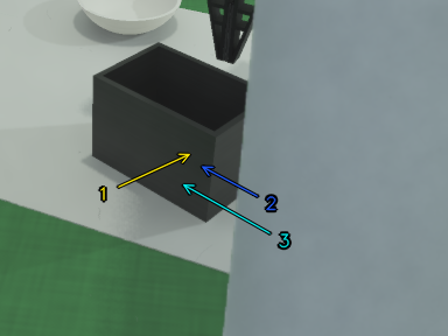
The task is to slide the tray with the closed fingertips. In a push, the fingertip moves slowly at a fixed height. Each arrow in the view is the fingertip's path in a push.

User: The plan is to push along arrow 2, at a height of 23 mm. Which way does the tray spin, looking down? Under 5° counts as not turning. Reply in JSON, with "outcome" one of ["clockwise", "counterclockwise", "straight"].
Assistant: {"outcome": "clockwise"}
